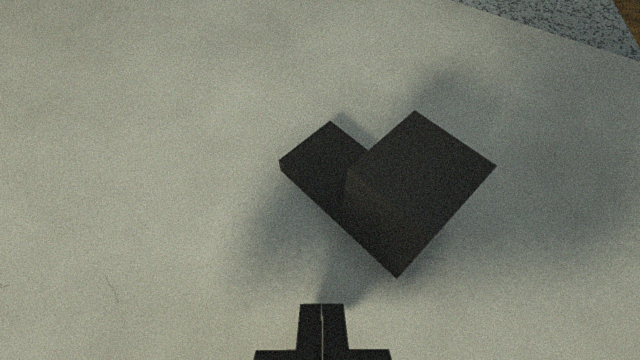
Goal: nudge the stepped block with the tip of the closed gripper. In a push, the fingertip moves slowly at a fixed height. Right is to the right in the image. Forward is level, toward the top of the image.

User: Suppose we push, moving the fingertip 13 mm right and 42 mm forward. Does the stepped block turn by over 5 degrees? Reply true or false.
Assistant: true

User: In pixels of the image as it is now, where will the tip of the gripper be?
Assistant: (353, 211)
